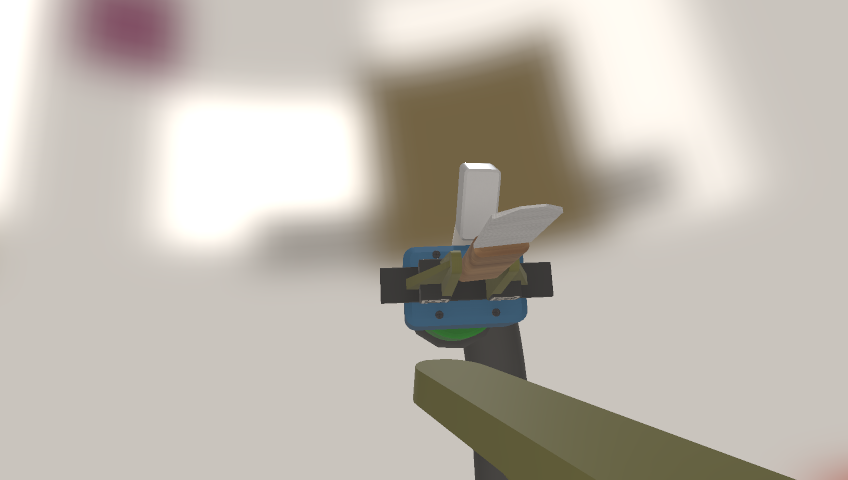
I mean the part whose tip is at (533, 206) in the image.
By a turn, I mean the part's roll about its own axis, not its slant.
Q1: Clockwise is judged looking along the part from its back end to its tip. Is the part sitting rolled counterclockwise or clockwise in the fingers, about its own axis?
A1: clockwise

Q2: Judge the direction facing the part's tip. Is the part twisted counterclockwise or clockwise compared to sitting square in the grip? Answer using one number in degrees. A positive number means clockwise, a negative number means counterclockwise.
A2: -4

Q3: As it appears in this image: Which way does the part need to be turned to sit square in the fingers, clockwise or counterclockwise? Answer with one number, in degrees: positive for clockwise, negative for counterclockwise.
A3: 4
